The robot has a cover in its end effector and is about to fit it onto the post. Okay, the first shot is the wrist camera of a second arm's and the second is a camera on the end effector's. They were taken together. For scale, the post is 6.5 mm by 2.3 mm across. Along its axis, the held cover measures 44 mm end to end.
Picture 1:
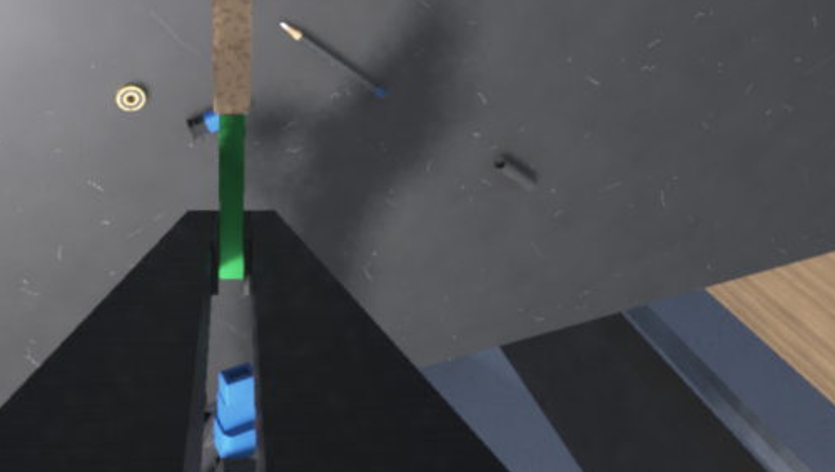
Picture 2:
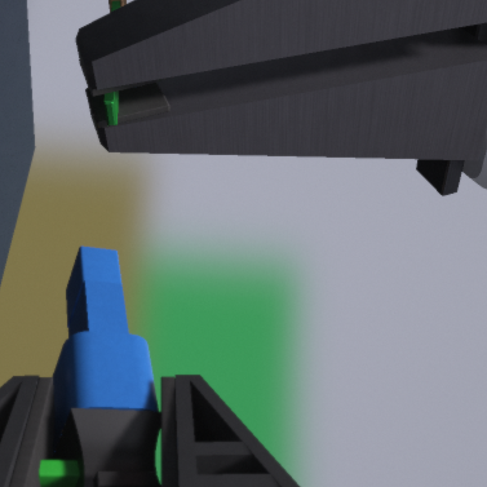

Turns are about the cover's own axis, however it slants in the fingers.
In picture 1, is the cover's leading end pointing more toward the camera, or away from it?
Toward
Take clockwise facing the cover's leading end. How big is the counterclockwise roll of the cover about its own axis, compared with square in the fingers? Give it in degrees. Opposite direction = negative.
17.3
